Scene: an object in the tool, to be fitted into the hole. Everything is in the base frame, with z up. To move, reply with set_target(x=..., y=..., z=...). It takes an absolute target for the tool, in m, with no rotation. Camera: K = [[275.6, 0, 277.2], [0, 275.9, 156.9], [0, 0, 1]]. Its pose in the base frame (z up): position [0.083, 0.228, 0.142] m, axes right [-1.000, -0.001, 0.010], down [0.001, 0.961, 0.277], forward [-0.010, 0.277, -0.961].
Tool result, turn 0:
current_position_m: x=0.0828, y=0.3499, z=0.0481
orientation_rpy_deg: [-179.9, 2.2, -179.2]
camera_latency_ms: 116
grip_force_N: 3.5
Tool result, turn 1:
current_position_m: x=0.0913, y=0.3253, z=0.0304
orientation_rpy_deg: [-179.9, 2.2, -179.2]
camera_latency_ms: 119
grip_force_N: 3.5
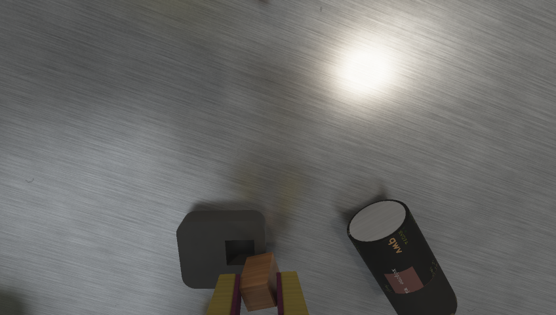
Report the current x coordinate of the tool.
0.0913
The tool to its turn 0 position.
set_target(x=0.0828, y=0.3499, z=0.0481)
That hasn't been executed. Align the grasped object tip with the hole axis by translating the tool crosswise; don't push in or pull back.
set_target(x=0.1042, y=0.3185, z=0.0304)
